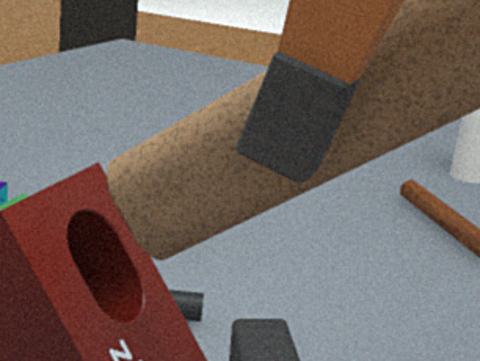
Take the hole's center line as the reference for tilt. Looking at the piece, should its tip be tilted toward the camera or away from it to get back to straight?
away
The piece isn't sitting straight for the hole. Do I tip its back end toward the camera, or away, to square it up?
Toward
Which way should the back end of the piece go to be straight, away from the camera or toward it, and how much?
Toward the camera, 6 degrees.
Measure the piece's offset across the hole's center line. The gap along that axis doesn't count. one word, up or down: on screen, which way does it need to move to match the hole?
down
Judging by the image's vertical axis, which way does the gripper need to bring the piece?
Down
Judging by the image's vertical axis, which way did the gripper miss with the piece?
Up
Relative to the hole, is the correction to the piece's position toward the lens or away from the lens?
Away from the lens
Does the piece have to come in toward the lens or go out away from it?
out
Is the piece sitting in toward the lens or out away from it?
in
